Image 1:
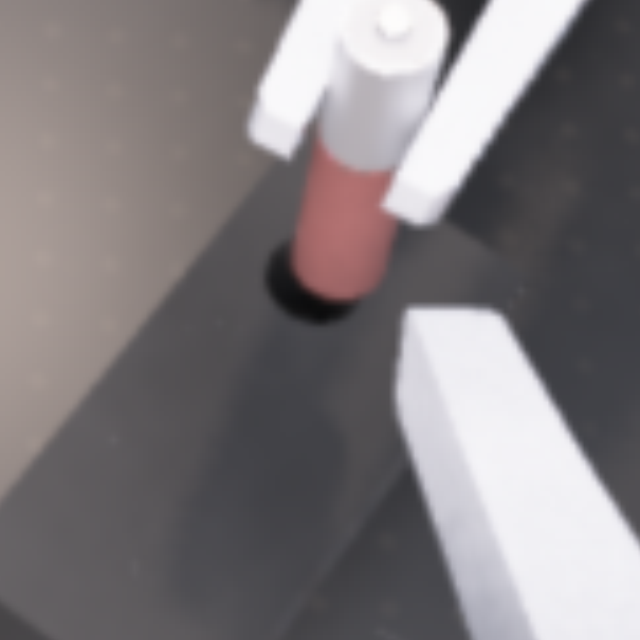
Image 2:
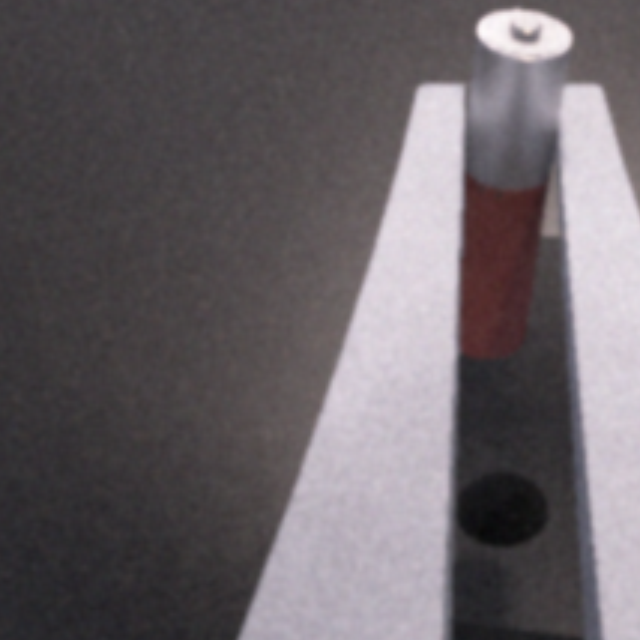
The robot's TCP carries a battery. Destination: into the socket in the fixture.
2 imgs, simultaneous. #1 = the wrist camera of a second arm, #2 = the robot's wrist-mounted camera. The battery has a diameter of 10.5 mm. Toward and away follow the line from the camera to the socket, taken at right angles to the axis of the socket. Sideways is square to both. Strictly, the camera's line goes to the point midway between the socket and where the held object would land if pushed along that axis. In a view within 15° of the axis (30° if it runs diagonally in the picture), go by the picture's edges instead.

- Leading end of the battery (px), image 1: x=338, y=260
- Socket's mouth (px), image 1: x=314, y=279
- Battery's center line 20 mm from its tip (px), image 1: x=361, y=162
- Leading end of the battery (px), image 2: x=483, y=332
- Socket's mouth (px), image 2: x=501, y=509
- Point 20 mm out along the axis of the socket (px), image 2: x=502, y=393
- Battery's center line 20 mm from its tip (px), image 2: x=501, y=205
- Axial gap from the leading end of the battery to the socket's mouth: 21.8 mm
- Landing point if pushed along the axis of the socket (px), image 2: x=484, y=456
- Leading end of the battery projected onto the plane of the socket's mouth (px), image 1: x=299, y=345

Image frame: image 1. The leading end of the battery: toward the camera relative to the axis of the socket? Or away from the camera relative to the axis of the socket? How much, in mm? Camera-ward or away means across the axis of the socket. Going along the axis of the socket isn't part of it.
9.1 mm toward

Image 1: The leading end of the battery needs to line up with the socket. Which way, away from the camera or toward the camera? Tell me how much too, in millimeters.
9.1 mm away

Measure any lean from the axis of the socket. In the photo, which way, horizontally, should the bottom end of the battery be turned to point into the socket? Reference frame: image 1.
Left

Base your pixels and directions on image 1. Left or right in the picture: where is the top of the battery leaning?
Left

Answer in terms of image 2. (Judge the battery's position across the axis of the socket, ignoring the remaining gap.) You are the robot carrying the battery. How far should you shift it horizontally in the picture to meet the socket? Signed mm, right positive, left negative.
+2.3 mm

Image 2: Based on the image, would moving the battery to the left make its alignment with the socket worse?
Yes
